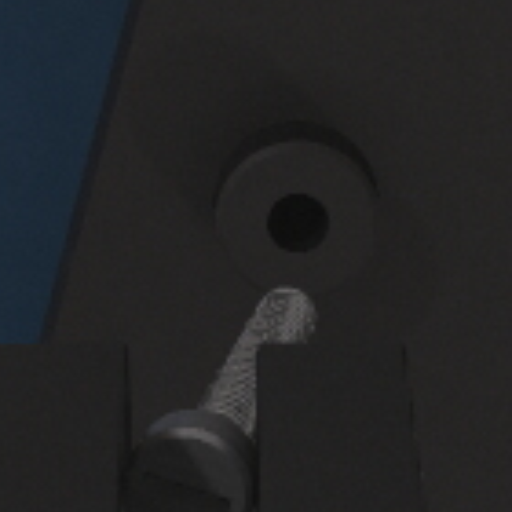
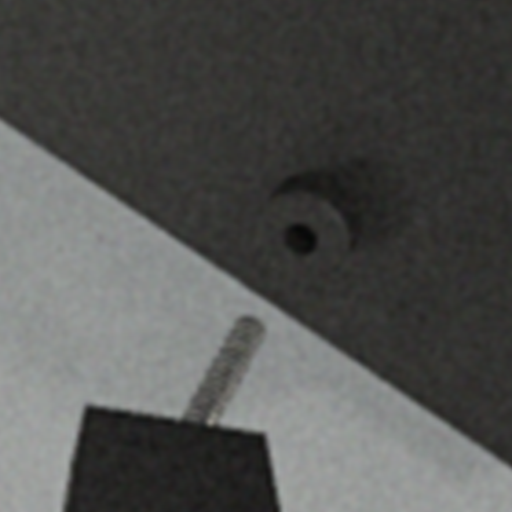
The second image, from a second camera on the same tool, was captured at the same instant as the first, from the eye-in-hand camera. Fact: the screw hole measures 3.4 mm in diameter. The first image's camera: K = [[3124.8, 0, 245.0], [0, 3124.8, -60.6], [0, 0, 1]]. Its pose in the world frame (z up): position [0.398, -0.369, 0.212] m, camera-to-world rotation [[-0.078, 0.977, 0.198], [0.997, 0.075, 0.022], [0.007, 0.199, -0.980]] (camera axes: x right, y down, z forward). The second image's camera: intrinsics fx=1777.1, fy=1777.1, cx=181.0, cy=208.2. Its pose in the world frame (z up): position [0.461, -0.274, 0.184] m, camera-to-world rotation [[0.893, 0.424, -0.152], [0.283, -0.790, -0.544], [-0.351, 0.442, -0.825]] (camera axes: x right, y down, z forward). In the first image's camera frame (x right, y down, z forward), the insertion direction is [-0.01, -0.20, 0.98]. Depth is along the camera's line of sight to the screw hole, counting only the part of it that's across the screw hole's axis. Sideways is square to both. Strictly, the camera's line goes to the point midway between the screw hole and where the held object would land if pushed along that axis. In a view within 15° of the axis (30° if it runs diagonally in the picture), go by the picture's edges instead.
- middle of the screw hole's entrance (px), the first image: (298, 223)
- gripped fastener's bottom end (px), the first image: (287, 314)
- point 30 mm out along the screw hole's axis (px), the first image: (313, 414)
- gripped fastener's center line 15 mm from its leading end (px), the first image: (229, 416)
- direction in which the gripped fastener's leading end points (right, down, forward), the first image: [0.19, -0.19, 0.96]
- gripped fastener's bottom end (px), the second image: (251, 326)
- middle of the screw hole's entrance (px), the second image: (300, 238)
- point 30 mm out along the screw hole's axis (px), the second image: (186, 415)
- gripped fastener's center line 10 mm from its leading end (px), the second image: (207, 406)
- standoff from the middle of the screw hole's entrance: 14.6 mm
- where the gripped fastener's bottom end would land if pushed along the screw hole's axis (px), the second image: (302, 247)
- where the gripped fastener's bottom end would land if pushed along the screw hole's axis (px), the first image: (282, 229)

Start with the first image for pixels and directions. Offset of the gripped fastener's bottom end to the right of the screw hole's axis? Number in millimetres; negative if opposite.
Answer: -0.9

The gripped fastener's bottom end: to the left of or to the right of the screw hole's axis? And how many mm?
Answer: 0.9 mm left

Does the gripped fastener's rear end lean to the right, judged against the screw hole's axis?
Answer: no
